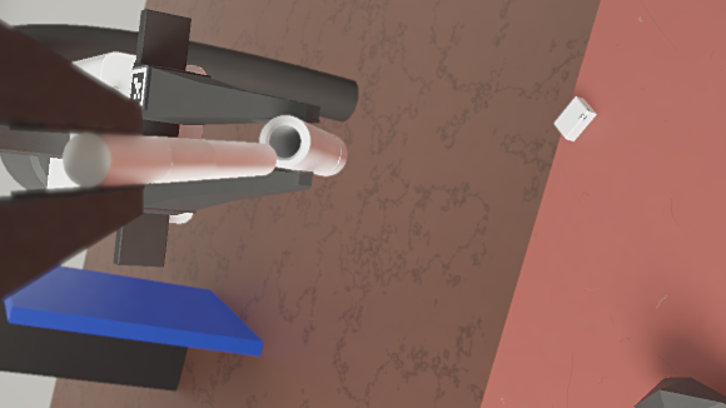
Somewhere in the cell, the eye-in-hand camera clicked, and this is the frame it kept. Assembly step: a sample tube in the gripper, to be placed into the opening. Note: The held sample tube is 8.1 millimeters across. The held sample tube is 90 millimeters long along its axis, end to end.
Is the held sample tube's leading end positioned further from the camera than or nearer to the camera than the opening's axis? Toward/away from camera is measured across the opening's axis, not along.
further

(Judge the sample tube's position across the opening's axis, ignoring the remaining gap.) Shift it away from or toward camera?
Toward

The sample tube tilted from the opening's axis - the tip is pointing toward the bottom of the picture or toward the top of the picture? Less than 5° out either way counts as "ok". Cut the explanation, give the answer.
ok
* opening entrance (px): (284, 141)
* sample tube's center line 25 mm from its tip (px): (230, 159)
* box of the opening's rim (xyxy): [268, 124, 300, 158]
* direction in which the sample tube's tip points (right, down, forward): [0.36, -0.02, 0.93]
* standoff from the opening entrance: 6 mm
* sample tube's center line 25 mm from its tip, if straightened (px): (231, 152)
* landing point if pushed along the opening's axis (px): (269, 160)
